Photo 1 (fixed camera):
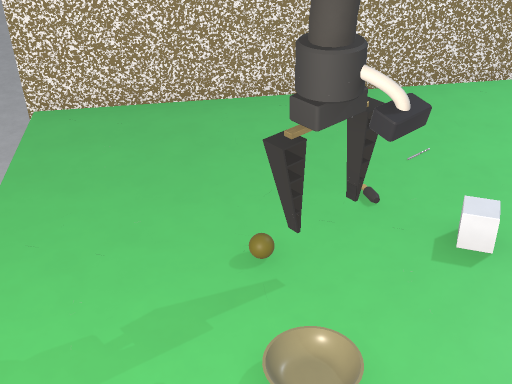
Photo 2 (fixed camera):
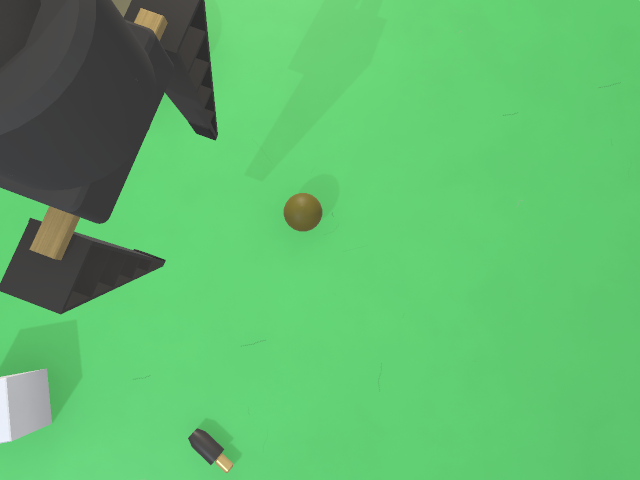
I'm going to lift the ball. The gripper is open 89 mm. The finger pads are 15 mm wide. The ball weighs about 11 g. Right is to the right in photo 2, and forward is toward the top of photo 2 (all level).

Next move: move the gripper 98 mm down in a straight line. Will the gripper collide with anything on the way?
Yes
